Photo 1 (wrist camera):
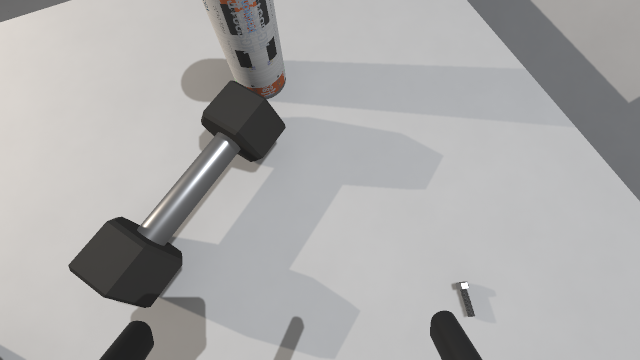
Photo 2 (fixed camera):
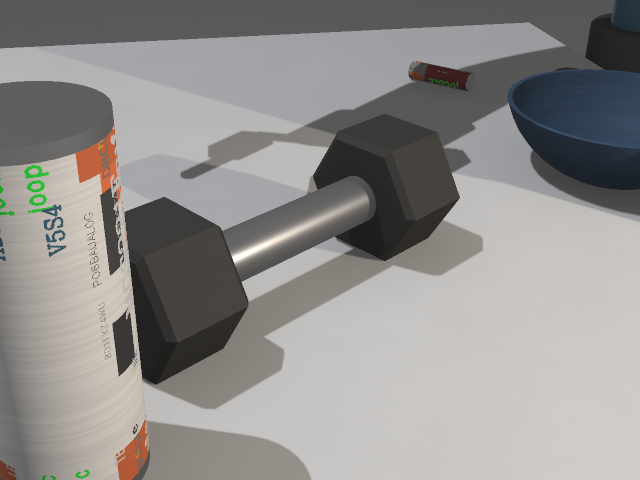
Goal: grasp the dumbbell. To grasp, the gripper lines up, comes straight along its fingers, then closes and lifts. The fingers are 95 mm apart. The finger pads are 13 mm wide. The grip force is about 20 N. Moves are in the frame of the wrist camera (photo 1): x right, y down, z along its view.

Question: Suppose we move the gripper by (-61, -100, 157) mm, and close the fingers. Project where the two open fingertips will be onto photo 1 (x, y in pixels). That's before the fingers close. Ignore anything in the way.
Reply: (186, 125) and (294, 122)

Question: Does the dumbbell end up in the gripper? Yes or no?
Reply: No

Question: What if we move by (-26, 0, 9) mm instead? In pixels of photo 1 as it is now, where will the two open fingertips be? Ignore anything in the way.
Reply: (99, 320) and (352, 312)

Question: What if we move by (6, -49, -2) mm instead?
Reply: (168, 191) and (448, 183)
